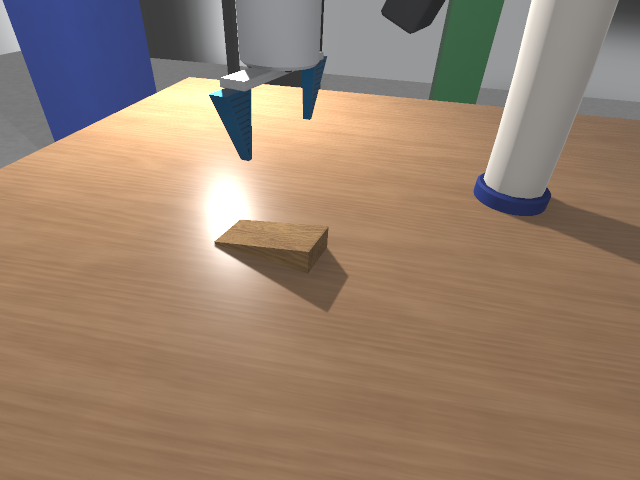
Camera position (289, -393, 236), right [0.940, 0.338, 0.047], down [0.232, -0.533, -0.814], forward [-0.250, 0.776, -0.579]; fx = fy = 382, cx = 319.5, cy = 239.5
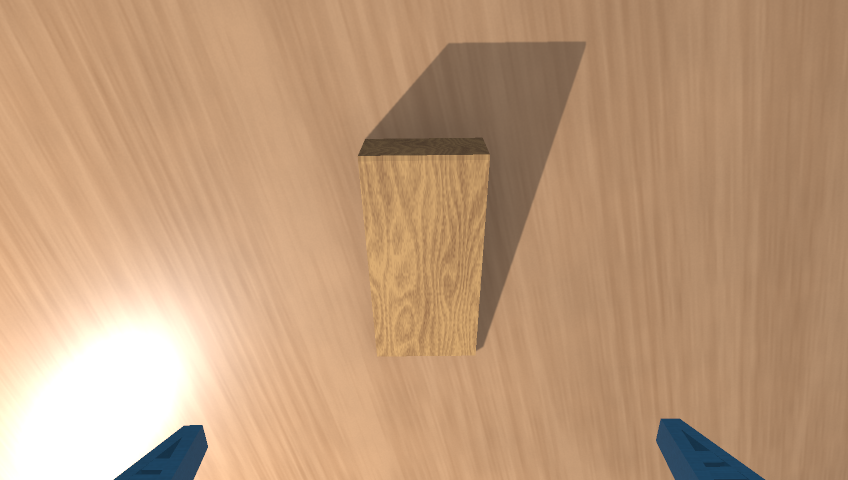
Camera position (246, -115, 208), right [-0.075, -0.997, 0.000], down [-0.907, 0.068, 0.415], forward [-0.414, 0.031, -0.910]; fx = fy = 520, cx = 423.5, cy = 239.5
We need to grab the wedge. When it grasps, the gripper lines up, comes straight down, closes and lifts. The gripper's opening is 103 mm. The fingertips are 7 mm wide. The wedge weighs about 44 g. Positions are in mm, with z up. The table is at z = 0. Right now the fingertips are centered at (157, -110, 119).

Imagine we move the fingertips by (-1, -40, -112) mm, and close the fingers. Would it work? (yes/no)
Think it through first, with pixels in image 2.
Open fingertips: (400, 231) and (644, 227)
Their height above the table: 7 mm
Way in: a finger hits the wedge at (398, 235).
Answer: no

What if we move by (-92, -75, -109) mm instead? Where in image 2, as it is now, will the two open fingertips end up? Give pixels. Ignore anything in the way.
(488, 400) and (700, 396)

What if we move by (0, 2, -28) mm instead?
(238, 360) and (610, 354)

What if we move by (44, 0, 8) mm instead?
(127, 284) and (703, 275)

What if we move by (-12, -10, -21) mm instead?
(282, 408) and (660, 403)
